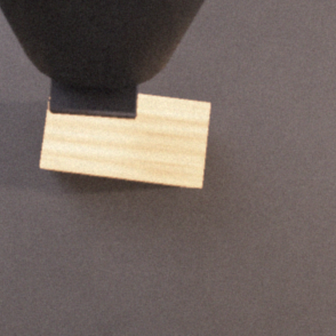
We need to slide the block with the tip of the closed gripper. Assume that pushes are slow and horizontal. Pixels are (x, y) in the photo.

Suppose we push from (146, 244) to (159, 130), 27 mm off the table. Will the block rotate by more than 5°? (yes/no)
yes
